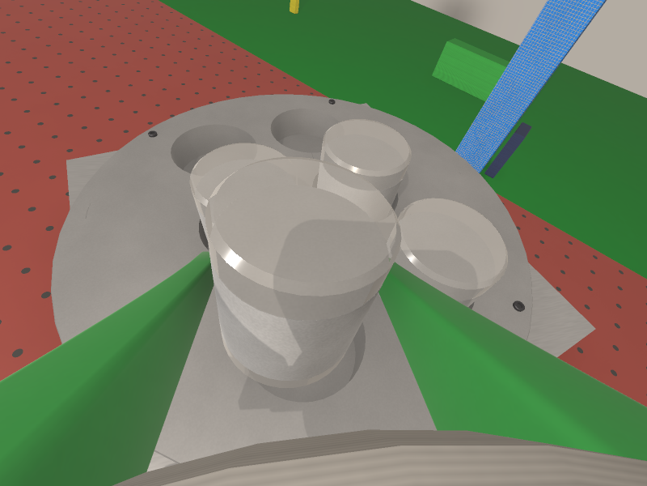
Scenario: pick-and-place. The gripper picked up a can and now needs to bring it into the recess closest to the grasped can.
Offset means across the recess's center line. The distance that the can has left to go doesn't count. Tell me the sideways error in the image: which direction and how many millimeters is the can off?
Left, 8 mm

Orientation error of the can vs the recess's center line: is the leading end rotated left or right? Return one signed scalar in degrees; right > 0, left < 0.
-3

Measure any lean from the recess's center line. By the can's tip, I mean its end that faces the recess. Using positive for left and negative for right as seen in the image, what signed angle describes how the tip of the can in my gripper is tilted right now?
3°

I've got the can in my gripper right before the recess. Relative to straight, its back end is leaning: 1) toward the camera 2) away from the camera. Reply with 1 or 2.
2

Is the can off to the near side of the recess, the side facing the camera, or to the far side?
near

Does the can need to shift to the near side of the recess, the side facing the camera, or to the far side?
far
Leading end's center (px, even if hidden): (287, 322)
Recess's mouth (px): (304, 332)
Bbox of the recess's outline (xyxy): [241, 278, 365, 401]
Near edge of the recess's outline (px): (298, 401)
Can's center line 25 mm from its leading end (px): (294, 287)
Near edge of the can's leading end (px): (280, 383)
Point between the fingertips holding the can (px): (296, 259)
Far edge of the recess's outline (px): (309, 278)
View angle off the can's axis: 28°
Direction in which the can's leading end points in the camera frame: [-0.17, 0.68, 0.71]
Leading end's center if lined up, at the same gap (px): (307, 315)
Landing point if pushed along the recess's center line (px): (287, 339)
